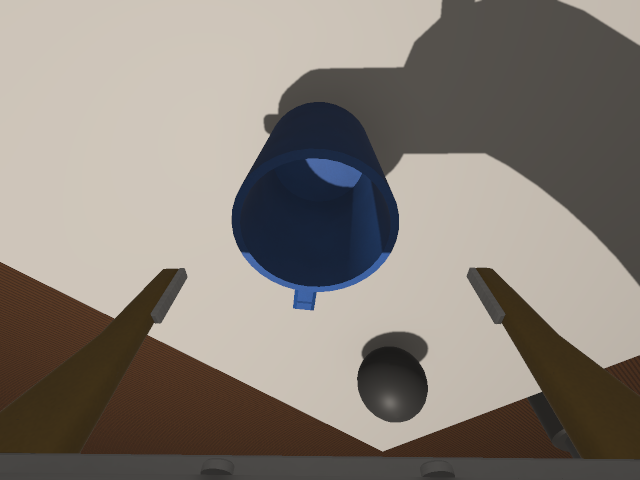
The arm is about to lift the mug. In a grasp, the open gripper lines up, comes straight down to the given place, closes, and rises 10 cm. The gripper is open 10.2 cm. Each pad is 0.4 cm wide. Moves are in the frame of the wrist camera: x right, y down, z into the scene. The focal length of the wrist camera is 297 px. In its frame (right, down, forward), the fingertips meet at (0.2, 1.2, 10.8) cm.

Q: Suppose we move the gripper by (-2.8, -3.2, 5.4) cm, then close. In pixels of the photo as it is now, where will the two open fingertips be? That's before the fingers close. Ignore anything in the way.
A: (179, 202) and (366, 201)

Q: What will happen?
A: A finger hits the mug on the way in.

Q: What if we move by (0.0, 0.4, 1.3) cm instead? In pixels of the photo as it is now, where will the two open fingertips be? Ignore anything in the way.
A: (201, 277) and (450, 277)

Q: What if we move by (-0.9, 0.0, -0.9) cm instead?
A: (148, 274) and (452, 274)

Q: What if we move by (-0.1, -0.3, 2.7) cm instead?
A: (209, 258) and (435, 258)

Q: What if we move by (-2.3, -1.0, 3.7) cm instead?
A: (173, 244) and (381, 243)

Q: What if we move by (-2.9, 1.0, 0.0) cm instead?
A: (108, 300) and (388, 300)

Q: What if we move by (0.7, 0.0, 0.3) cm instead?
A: (209, 271) and (483, 270)

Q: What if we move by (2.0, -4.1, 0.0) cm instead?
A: (239, 159) and (521, 156)
